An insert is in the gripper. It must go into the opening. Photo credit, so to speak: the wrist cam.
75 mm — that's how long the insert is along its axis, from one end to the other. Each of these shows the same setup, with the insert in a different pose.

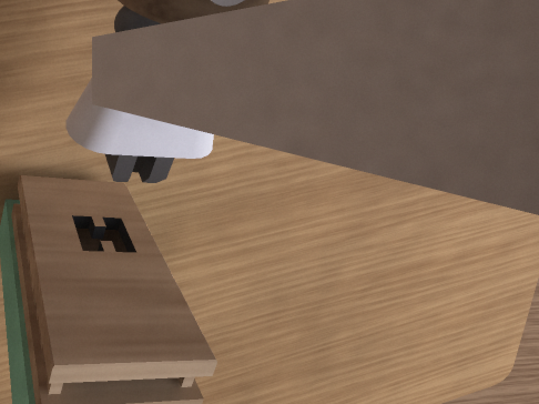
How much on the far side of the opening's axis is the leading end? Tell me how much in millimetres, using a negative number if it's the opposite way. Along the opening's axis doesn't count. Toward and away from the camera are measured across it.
-9

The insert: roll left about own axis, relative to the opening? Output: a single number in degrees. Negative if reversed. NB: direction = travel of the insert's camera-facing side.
-0.6

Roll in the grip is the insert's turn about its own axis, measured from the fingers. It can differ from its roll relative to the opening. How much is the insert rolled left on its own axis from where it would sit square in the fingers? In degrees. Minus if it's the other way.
17.6

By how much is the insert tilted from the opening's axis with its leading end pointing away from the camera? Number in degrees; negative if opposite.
11.3
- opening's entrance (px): (103, 233)

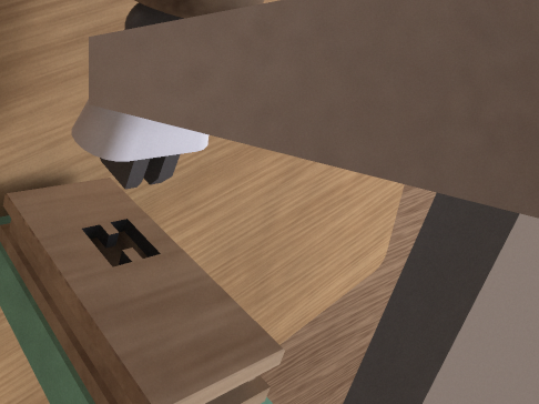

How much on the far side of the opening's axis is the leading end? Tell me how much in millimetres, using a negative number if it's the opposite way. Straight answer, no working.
-2

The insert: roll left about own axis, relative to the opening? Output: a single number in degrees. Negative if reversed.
0.0

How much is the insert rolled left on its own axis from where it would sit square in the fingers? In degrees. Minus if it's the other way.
0.0

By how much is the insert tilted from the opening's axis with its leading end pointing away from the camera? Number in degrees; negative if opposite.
4.4
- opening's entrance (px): (120, 241)

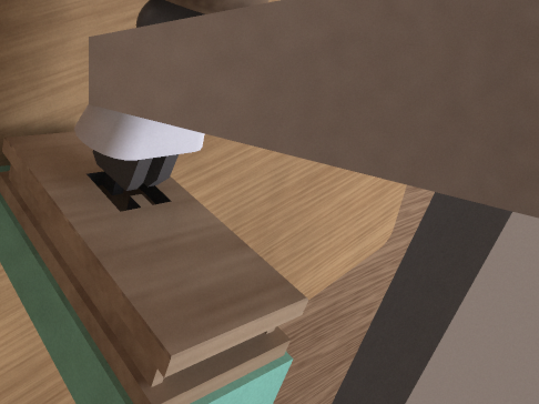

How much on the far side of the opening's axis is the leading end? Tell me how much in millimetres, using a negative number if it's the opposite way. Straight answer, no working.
1

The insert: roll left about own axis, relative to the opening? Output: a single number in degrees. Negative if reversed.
-7.1

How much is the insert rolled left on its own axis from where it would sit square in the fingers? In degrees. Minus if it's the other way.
-7.0

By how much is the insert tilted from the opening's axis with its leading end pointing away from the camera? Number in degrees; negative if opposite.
-2.3
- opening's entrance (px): (128, 187)

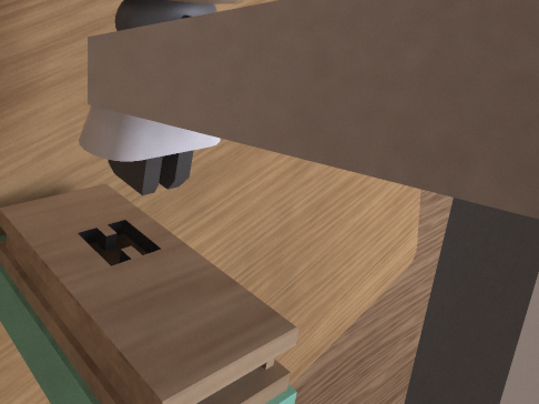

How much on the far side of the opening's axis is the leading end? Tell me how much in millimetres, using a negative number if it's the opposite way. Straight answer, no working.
-2

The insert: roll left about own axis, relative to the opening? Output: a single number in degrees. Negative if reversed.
0.5

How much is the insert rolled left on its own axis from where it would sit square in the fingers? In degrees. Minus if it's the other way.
0.2

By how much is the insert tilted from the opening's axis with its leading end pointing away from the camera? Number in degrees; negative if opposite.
1.3
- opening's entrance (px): (118, 240)
